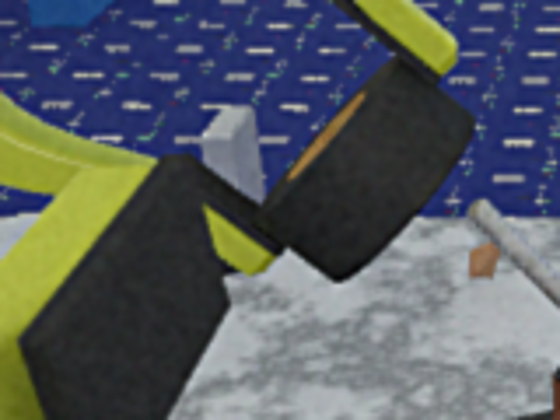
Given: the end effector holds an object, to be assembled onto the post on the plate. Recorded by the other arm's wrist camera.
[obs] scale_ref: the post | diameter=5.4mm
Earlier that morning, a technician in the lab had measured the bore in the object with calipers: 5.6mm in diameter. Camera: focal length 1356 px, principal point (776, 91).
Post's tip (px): (474, 206)
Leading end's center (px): (407, 199)
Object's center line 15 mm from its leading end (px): (350, 154)
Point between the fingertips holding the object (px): (362, 160)
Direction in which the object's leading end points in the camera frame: [0.70, 0.64, 0.30]
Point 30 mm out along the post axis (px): (376, 107)
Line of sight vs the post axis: 70.4°
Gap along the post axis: 11.1 mm
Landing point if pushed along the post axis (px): (443, 234)
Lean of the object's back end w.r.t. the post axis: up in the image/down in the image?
Down
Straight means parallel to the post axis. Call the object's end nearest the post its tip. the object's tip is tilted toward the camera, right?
yes
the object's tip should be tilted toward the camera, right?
no
